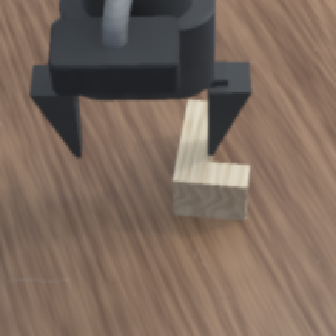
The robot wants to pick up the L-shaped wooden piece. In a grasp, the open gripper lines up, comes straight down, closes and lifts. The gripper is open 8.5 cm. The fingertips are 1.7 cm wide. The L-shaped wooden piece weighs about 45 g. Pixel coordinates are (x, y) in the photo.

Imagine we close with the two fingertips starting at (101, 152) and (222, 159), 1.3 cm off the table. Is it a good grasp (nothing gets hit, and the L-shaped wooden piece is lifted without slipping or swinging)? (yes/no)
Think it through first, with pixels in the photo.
Way in: clear.
The fingers overlap it by 2.0 cm from their tips.
Width at the pads: 2.4 cm
Once gripped, the pads press on it head-on.
Weight: about 45 g
Center of mass: (203, 165), 1.2 cm horizontally from the middle of where it's gripped
The pads can hold that.
Answer: yes
